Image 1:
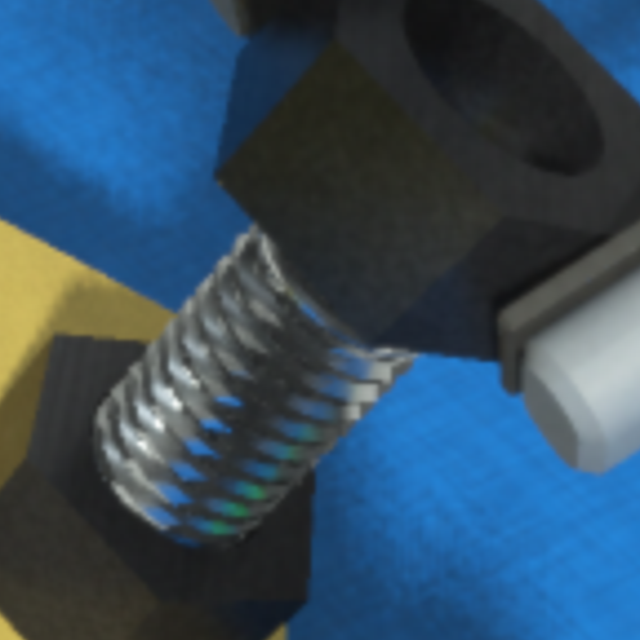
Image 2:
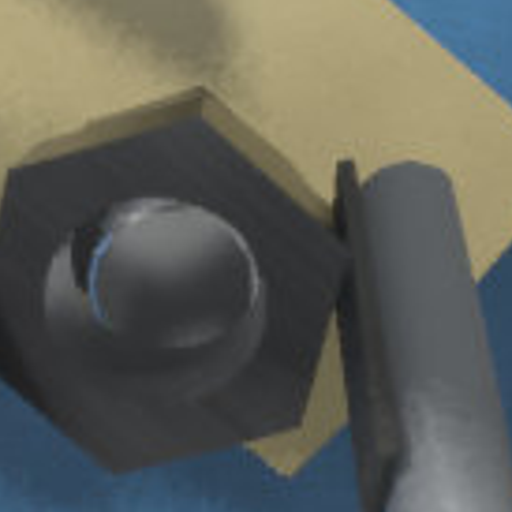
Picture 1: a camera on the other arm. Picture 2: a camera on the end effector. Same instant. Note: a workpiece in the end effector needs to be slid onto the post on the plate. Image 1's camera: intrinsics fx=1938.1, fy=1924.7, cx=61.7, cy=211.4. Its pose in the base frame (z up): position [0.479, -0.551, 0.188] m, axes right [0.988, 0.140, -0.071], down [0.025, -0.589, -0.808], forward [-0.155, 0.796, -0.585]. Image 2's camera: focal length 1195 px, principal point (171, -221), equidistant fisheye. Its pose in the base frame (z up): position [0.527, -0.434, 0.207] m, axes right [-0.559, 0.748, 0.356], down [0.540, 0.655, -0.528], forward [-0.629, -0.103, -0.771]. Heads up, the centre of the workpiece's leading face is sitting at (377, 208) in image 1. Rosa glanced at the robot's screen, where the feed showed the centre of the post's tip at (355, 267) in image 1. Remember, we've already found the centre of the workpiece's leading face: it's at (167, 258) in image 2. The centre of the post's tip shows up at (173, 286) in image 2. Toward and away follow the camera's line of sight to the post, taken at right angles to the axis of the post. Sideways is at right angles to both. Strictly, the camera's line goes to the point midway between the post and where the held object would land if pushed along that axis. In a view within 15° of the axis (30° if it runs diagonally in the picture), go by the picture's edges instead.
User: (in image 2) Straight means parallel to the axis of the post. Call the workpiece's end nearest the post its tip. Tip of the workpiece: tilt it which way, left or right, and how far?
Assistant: 3° to the left
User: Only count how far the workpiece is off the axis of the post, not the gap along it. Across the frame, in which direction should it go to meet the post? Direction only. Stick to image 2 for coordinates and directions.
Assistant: right
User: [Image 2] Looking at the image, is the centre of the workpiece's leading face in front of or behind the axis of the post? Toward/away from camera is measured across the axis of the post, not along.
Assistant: In front
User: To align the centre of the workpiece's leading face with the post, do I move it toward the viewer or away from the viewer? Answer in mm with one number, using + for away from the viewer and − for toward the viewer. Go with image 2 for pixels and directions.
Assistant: 5.8
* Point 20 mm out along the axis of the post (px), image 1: (490, 118)
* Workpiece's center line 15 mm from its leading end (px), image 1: (488, 95)
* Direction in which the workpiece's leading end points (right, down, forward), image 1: [-0.51, 0.62, 0.60]
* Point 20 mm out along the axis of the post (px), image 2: (170, 342)
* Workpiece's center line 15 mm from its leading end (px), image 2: (156, 298)
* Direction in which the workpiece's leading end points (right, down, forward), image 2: [0.06, 0.14, 0.99]
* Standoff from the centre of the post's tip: 9.2 mm
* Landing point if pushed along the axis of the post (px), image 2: (168, 238)
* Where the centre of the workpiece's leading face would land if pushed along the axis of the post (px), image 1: (317, 276)
